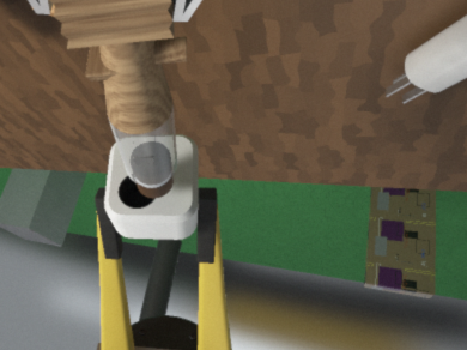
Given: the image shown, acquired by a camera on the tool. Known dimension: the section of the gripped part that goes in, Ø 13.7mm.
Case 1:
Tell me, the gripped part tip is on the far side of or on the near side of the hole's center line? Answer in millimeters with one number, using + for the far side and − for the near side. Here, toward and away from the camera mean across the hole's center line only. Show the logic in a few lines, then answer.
Tip at (155, 182), hole at (137, 190)
Gap along the axis ≈ 5.5 mm
Pushed straight in, it lands at (156, 188)
Its miss has a component of 3.5 px to the near side
Scale that way ≈ 2.28 px/mm
Offset = 3.5 / 2.28 = 1.5 mm
Final answer: -1.5
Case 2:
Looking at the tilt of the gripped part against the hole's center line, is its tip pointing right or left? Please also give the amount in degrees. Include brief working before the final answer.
Tip at (155, 182)
50 mm back along its center line: (136, 92)
If it were straight, that would be at (136, 92)
The difference has a component of 0.0 px left
At about 3.99 px/mm, that's 0.0 / 3.99 = 0.0 mm
Its back end leans asin(0.0 / 50) = 0° that way
Final answer: 0 deg
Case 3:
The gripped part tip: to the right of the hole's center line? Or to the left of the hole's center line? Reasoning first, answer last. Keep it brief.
Tip at (155, 182), hole at (137, 190)
Gap along the axis ≈ 5.5 mm
Pushed straight in, it lands at (156, 188)
Its miss has a component of 18.3 px right
Scale that way ≈ 2.56 px/mm
Offset = 18.3 / 2.56 = 7.1 mm
Final answer: right
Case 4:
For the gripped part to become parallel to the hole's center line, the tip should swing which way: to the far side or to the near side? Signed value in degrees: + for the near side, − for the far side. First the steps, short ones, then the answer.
If it were straight, the gripped part would be seen about 28° from end-on
It's seen about 28° from end-on
Its back end leans 28 - 28 = 0°
Final answer: 0
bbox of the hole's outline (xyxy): [120, 174, 156, 206]
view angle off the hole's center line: 27 deg
